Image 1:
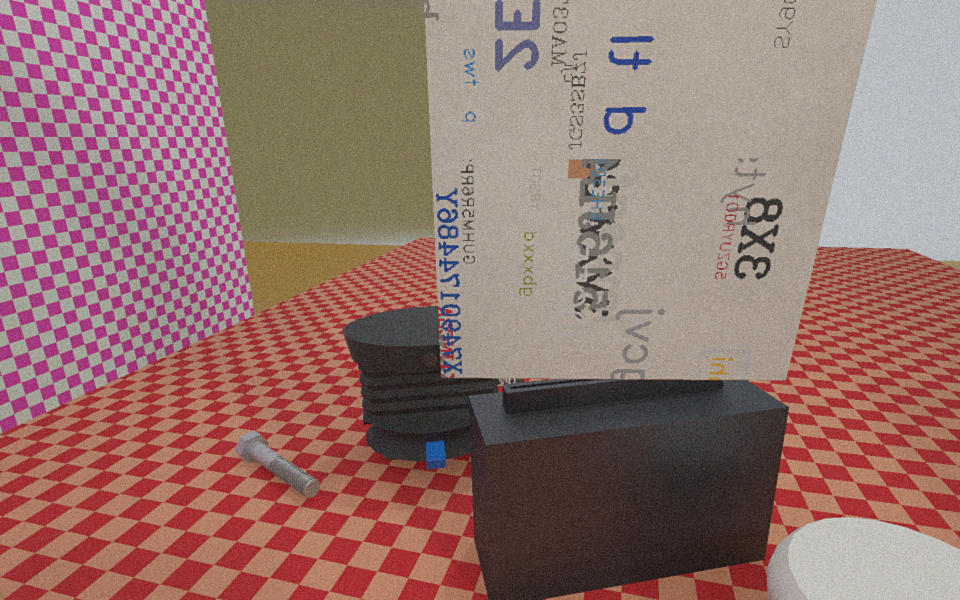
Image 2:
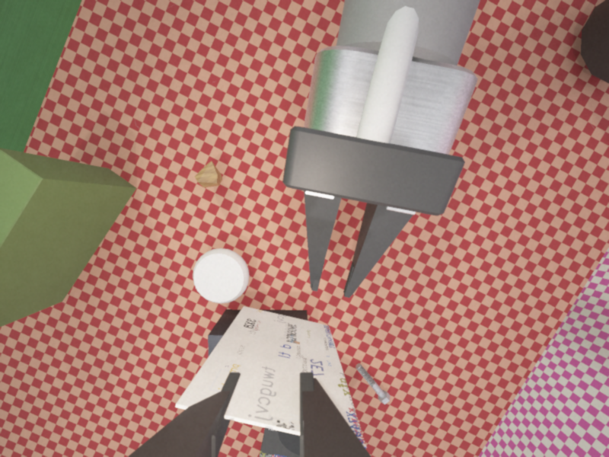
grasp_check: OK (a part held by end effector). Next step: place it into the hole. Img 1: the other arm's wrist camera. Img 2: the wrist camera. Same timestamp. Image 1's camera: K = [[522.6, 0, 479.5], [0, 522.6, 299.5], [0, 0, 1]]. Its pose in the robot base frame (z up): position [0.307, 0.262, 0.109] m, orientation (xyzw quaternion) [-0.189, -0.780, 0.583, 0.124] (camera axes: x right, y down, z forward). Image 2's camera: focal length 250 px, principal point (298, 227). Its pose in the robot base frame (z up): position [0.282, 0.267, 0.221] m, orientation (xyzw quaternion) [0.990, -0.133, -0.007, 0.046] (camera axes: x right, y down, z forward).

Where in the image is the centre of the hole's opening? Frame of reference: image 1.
(615, 376)
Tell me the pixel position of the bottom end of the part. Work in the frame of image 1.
(610, 378)
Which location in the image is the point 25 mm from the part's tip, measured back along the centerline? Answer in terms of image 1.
(625, 224)
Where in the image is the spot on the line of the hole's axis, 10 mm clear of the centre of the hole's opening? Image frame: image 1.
(617, 339)
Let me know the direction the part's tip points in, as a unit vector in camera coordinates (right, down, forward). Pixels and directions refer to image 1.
[0.01, 0.93, 0.38]
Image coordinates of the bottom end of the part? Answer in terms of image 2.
(286, 316)
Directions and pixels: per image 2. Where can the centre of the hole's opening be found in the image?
(258, 359)
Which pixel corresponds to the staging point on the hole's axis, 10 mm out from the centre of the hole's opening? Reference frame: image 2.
(256, 368)
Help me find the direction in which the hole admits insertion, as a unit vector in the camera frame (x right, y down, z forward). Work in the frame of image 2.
[0.00, -0.09, 1.00]
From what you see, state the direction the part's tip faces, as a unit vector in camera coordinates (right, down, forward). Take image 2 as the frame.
[0.00, 0.00, 1.00]
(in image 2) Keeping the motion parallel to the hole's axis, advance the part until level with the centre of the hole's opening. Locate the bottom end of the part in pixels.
(287, 303)
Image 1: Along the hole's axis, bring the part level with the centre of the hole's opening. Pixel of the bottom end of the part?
(605, 491)
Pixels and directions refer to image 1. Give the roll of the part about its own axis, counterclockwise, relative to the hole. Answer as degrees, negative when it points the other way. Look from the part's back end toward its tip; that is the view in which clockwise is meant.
-12
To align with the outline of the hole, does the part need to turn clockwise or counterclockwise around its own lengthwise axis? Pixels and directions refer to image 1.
counterclockwise
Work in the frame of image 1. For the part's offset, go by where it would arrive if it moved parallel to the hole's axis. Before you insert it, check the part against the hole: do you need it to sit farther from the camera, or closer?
Farther
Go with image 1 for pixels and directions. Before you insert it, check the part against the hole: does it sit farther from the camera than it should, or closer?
Closer
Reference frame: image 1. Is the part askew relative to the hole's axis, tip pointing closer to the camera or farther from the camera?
farther
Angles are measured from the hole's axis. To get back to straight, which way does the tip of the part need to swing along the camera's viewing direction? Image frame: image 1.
Toward the camera
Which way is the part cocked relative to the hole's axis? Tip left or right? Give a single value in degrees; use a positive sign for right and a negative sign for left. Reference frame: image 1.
-2
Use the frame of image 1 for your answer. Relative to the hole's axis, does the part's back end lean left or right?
right
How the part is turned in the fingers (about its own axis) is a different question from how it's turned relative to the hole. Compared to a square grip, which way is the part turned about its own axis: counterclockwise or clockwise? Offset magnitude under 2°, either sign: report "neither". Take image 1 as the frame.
clockwise
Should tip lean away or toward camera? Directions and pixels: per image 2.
toward
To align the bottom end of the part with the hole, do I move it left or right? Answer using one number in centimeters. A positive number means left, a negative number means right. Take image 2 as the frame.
+1.2
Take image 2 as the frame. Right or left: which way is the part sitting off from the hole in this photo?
right
